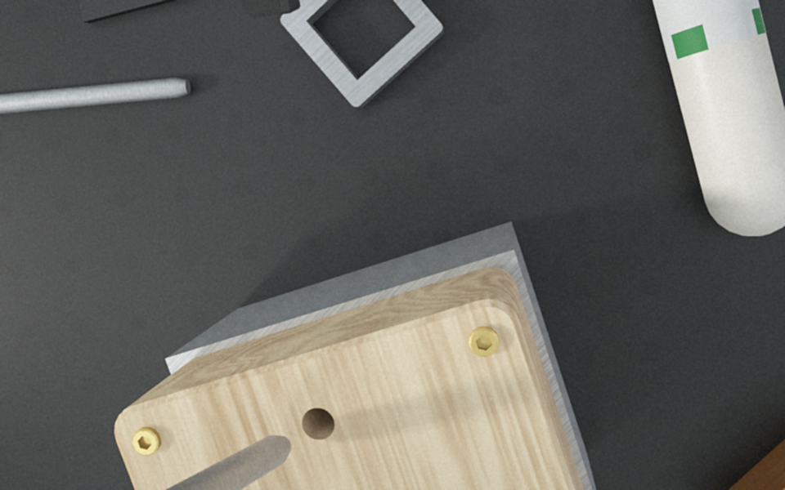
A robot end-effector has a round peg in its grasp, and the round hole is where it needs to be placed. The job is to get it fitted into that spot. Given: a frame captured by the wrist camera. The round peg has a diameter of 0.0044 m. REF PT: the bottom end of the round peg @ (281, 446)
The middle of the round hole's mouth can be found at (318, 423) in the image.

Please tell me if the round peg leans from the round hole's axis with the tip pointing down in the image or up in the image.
down
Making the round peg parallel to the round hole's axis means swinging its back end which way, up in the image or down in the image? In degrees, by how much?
7° down
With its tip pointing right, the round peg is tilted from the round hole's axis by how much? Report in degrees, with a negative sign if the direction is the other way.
11
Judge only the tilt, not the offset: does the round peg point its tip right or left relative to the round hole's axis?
right
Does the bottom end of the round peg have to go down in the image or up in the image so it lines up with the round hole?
up
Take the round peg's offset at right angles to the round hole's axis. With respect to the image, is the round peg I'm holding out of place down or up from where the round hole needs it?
down
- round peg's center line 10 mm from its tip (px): (248, 465)
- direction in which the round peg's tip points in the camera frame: [0.31, -0.02, 0.95]
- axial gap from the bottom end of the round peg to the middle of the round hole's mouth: 0.003 m
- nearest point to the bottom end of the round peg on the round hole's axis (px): (312, 432)
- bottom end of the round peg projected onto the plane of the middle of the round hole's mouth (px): (287, 437)
